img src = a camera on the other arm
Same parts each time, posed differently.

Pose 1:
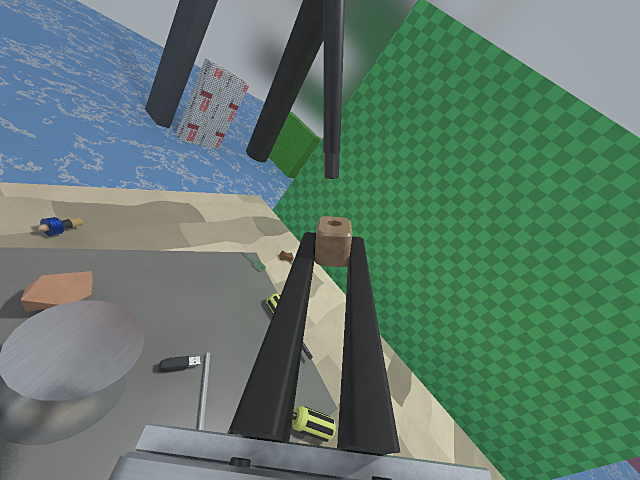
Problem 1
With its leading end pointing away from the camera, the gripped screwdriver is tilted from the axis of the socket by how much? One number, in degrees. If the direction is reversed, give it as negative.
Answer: 1.3
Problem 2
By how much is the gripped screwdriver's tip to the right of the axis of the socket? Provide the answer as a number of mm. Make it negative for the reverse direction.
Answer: -3.1
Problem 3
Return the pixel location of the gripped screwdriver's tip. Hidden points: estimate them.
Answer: (331, 177)
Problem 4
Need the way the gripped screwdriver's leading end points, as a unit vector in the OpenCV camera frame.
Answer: [0.00, 0.89, 0.46]

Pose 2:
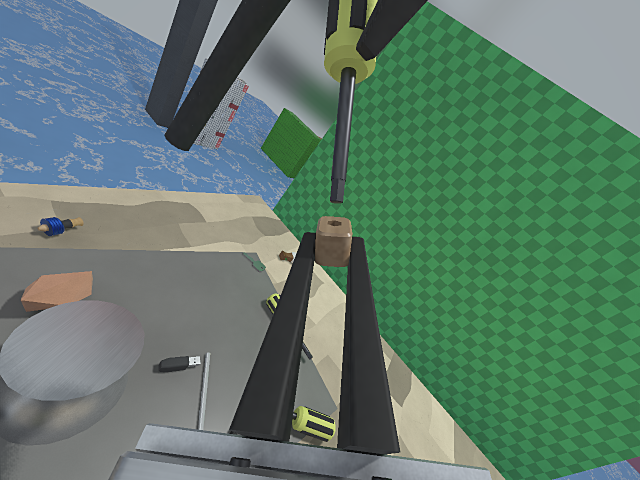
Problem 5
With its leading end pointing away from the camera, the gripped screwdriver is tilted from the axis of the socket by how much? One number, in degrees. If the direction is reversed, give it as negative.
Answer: -26.2
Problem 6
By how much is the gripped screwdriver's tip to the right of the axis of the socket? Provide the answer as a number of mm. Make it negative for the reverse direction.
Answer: -0.1
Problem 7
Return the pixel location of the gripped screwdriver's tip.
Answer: (336, 202)
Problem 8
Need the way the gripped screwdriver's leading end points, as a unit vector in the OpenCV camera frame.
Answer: [-0.10, 1.00, 0.00]

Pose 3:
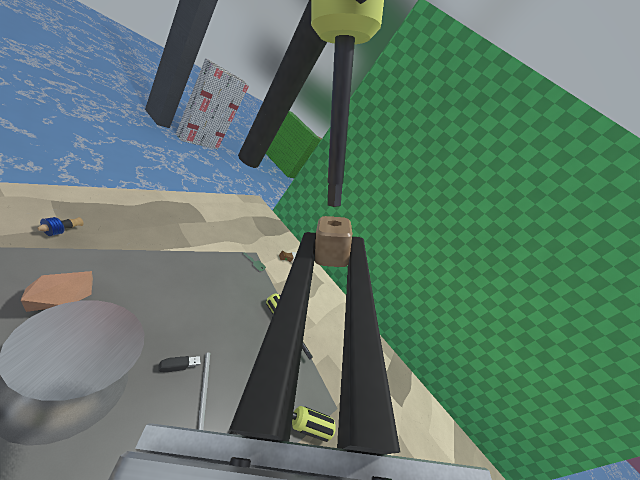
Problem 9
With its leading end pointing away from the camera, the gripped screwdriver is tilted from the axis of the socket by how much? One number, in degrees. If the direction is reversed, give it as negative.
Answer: 1.0
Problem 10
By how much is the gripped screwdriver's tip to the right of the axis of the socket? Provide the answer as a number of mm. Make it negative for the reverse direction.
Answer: -1.0
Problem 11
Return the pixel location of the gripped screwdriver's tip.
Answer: (333, 204)
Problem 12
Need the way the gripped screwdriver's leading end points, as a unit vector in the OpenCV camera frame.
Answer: [-0.04, 0.89, 0.45]

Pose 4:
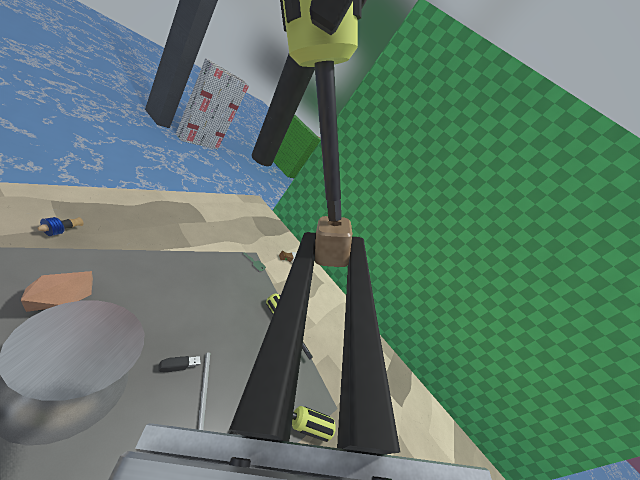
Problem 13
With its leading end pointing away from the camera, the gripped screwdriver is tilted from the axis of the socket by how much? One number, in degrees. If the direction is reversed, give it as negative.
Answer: 3.8
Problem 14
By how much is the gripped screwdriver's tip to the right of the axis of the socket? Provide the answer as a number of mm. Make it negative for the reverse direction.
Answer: -0.1
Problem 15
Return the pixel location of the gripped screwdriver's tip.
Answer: (334, 219)
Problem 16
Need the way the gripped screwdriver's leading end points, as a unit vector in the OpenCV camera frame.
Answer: [0.09, 0.87, 0.49]
